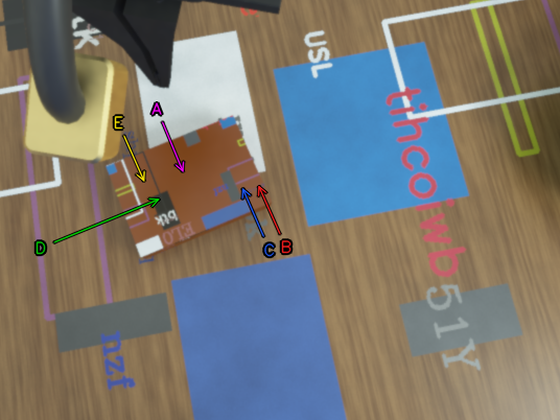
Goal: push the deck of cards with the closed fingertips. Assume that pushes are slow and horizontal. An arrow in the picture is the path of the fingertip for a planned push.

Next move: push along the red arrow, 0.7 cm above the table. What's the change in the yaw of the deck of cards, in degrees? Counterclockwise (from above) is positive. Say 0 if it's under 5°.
16
